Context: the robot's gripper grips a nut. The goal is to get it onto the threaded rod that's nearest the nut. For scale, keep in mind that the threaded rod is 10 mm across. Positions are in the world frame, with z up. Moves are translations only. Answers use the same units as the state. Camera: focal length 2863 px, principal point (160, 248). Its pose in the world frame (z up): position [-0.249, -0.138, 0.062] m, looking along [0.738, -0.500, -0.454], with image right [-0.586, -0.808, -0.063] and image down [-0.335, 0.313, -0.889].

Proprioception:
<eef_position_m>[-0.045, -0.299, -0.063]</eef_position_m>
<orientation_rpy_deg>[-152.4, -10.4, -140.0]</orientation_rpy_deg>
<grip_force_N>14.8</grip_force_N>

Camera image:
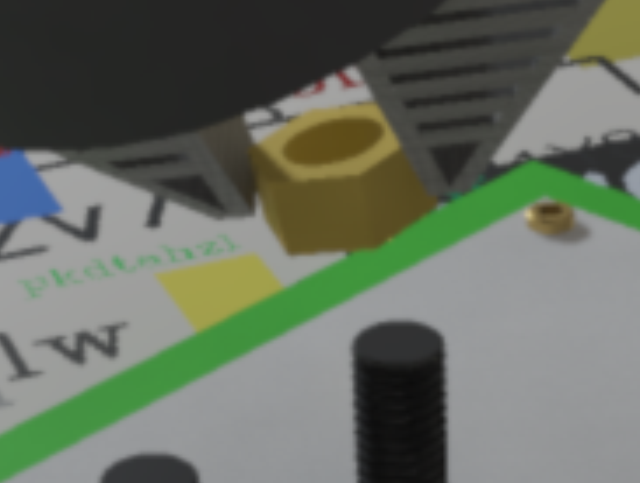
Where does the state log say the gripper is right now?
[-0.045, -0.299, -0.063]

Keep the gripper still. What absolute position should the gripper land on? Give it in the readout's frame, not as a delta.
[-0.045, -0.299, -0.063]

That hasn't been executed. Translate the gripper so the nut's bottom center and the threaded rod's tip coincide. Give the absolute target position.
[-0.048, -0.302, -0.077]
